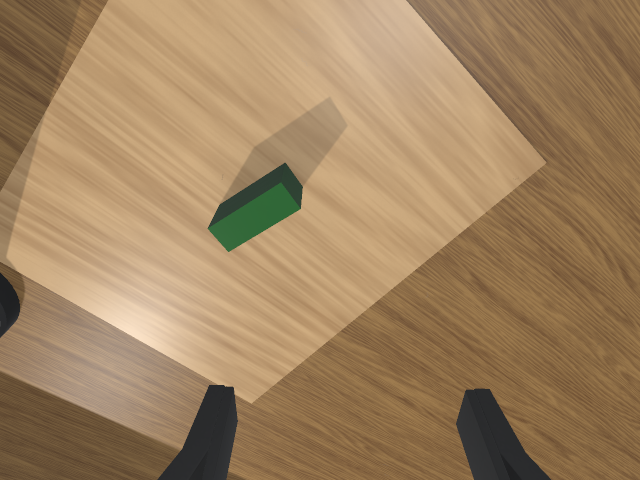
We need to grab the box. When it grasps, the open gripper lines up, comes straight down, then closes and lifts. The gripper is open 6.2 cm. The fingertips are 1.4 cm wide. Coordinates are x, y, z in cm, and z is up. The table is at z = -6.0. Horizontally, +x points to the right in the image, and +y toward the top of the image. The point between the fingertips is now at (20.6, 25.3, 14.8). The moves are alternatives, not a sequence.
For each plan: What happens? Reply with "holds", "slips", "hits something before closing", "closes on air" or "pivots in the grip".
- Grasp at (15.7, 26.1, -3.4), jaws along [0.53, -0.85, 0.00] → hits something before closing
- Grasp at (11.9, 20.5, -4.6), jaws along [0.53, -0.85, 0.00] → closes on air
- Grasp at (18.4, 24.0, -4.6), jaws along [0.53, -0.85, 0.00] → holds
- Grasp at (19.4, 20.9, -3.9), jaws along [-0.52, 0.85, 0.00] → hits something before closing
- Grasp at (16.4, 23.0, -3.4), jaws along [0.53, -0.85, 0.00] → holds
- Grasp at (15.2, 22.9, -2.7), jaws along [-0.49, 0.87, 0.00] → holds
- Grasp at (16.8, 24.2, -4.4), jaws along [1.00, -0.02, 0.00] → slips
